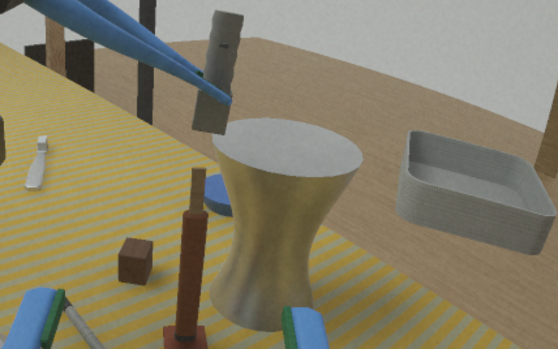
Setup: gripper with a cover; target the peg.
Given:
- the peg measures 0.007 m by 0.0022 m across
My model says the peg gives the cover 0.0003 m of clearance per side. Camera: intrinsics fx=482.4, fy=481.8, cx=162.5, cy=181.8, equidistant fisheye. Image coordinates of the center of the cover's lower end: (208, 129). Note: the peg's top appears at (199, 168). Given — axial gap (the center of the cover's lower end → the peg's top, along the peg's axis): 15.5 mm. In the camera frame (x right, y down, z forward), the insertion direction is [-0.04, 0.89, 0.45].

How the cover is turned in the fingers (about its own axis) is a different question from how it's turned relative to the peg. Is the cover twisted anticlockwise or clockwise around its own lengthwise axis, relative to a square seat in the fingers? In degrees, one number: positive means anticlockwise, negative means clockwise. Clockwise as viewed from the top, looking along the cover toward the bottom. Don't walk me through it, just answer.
-9

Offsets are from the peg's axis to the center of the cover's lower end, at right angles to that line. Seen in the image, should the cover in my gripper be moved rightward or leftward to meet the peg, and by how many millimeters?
Leftward, 2.8 mm

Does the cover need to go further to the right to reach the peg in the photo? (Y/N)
N

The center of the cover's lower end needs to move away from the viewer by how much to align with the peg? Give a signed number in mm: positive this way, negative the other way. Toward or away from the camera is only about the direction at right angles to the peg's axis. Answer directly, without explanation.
-12.4

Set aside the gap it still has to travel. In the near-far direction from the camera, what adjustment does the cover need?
Move it nearer the camera.

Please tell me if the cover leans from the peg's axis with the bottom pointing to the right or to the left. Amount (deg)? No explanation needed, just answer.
left, 6 deg

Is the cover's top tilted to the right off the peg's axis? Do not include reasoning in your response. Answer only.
yes

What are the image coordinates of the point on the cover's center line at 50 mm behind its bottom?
(226, 27)

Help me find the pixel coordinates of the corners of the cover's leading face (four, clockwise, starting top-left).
(192, 122), (224, 128), (224, 135), (191, 130)

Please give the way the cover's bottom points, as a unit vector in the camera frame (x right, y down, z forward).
[-0.14, 0.90, 0.42]

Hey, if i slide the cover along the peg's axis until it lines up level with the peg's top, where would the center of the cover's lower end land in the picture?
(205, 158)

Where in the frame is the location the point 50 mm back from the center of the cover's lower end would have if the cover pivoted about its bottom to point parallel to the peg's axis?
(215, 26)
